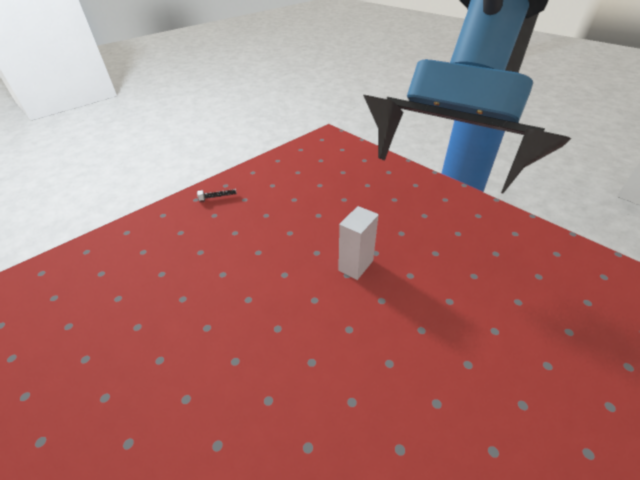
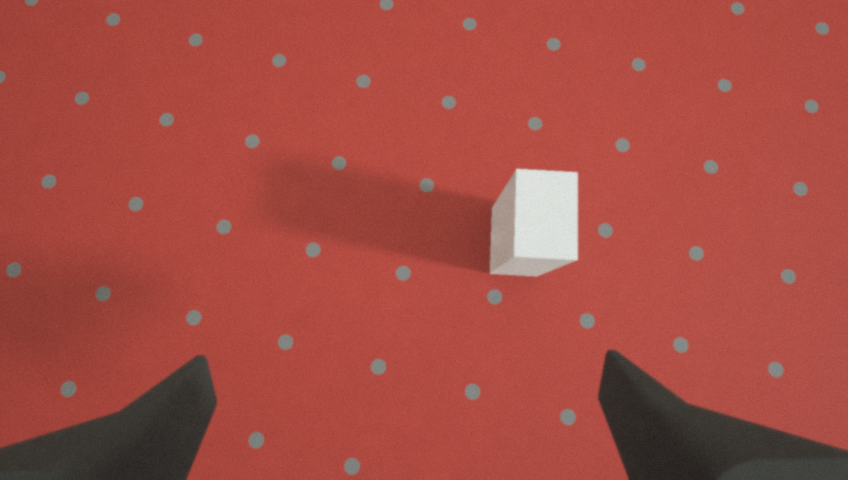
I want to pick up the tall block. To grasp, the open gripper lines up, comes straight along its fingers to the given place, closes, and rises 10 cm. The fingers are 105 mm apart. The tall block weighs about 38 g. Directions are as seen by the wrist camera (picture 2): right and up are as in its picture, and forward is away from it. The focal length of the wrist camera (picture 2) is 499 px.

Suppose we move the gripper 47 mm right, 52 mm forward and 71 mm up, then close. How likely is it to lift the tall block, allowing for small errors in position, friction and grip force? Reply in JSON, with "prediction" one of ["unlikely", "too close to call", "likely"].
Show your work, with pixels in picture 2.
Open fingertips: (396, 150) and (677, 148)
Their height above the table: 55 mm
Way in: clear.
The fingers overlap it by 13 mm from their tips.
Width at the pads: 21 mm
Once gripped, the pads press on it head-on.
Weight: about 38 g
Center of mass: (527, 229)
The pads can hold that.
Answer: {"prediction": "likely"}
